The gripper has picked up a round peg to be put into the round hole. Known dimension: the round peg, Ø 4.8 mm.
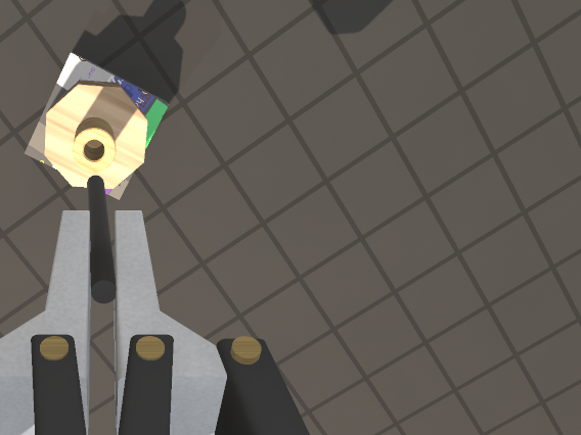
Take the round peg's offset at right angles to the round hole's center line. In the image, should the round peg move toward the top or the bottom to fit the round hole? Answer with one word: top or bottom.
top
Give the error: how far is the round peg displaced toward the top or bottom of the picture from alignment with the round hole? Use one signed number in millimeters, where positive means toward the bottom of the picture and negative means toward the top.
+4.2 mm
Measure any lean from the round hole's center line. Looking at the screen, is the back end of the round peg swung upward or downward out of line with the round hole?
downward
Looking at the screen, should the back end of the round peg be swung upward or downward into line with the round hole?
upward
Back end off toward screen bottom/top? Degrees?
Toward screen bottom, 4°
